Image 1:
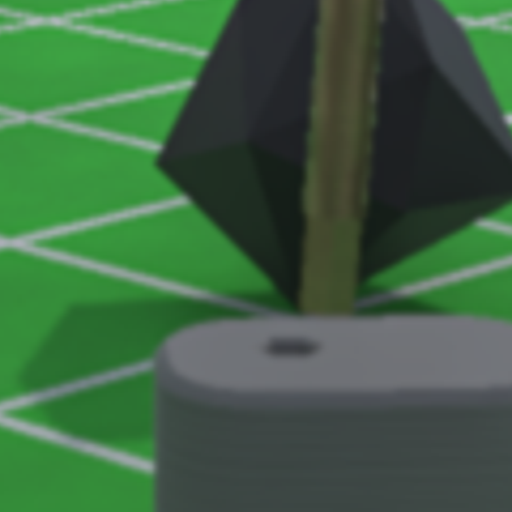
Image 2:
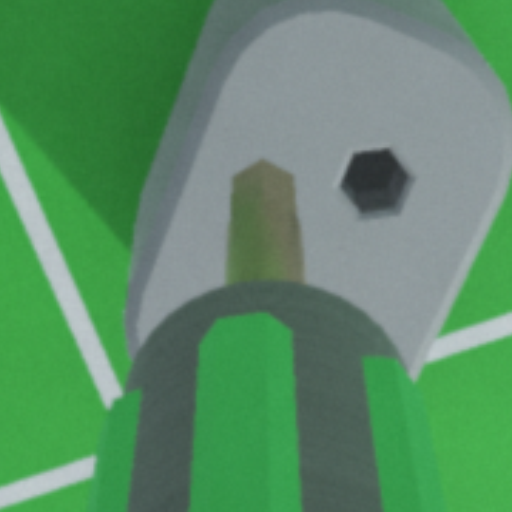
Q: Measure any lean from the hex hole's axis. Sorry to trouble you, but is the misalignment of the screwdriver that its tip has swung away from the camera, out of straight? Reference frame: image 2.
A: No
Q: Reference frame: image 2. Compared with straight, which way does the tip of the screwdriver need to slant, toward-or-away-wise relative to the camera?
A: Away from the camera
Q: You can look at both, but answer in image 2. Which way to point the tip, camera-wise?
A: Away from the camera.
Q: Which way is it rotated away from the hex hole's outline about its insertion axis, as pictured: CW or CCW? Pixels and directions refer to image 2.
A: CCW
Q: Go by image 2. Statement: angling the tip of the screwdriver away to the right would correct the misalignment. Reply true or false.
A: false
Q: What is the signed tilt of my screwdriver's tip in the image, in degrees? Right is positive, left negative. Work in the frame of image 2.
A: 2.1°
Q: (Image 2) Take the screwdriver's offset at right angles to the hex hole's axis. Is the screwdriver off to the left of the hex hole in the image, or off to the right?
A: It's off to the left.
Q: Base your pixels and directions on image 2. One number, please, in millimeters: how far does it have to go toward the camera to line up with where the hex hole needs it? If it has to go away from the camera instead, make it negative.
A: -3.2 mm
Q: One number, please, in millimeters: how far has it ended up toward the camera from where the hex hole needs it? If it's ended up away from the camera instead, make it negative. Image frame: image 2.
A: +3.2 mm
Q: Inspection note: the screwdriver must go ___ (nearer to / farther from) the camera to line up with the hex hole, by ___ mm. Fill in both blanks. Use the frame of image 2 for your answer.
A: Farther from, 3.2 mm
